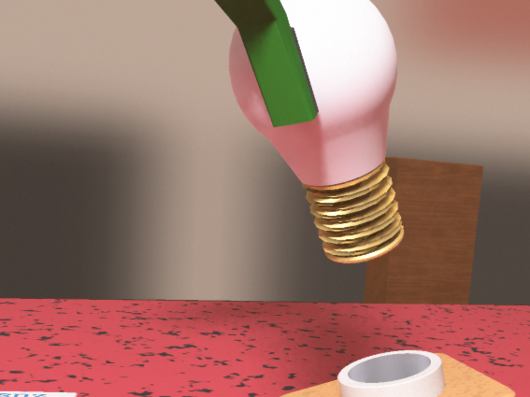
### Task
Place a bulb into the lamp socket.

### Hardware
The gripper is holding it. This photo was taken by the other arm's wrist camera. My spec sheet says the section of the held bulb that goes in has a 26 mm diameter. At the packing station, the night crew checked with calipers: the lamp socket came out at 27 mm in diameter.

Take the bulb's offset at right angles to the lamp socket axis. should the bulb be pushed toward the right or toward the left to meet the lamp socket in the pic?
toward the right

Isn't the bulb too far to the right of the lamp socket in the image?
No

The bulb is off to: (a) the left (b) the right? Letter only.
a

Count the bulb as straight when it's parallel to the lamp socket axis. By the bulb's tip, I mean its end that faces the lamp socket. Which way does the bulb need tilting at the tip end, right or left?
Left

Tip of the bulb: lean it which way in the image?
Left

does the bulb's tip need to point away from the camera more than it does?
no
